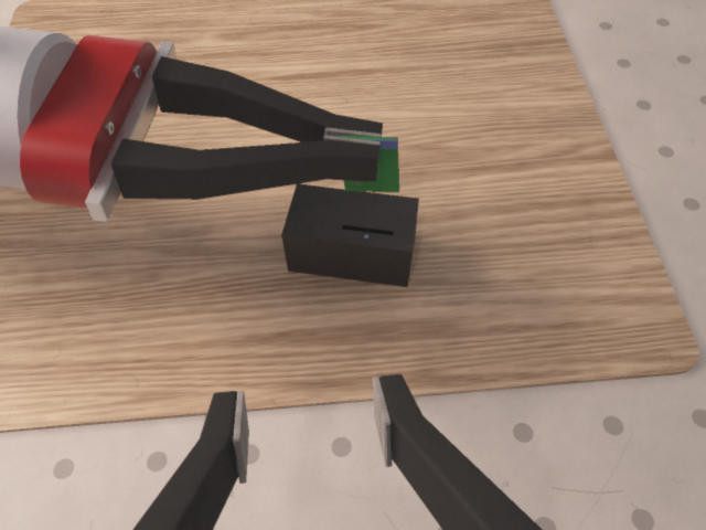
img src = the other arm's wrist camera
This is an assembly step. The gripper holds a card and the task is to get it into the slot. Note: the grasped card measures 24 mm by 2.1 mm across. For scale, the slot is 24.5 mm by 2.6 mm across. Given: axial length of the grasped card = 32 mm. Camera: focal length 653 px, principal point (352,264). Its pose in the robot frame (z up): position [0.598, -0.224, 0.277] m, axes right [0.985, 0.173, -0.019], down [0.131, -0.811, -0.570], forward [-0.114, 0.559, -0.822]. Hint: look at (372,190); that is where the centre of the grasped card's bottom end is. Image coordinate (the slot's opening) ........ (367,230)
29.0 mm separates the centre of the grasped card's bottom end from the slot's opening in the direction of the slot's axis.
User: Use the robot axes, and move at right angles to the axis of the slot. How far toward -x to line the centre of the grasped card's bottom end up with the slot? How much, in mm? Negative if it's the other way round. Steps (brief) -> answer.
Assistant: Move to the right ≈ -2.0 mm, along [0.99, 0.16, 0.00]
Move further from the camera ≈ 0.3 mm, along [-0.16, 0.99, 0.00]
x: -2.0 × 0.99 + 0.3 × -0.16 = -2.0 mm
Answer: 2.0
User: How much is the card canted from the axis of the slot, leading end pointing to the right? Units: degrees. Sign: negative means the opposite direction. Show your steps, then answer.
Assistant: Leading end at (372,190)
30 mm back along its center line: (368,141)
If it were straight, that would be at (372,140)
The difference has a component of 4.7 px to the left
At about 2.49 px/mm, that's 4.7 / 2.49 = 1.9 mm
Its top leans asin(1.9 / 30) = 4° that way, so its leading end points to the right
Answer: 4
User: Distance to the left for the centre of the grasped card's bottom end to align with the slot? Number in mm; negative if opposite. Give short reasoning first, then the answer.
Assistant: Leading end at (372,190), slot at (367,230)
Gap along the axis ≈ 29.0 mm
Pushed straight in, it lands at (372,230)
Its miss has a component of 4.3 px to the right
Scale that way ≈ 2.1 px/mm
Offset = 4.3 / 2.1 = 2.0 mm
Answer: 2.0
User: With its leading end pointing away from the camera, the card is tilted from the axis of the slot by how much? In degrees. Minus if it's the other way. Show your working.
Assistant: If it were straight, the card would be seen about 41° from end-on
It's seen about 41° from end-on
Its top leans 41 - 41 = 0°
Answer: 0
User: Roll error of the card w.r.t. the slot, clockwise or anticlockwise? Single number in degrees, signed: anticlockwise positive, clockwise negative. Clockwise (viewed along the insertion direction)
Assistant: 3
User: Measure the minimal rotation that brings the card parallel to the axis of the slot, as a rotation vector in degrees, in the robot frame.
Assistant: [-1, 3, 0]
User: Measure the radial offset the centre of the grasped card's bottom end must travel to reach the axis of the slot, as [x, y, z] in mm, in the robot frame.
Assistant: [-2.1, 0.0, 0.0]
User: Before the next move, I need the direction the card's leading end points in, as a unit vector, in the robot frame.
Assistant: [0.06, 0.02, -1.00]
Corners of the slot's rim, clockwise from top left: (342,224), (393,231), (392,235), (342,229)
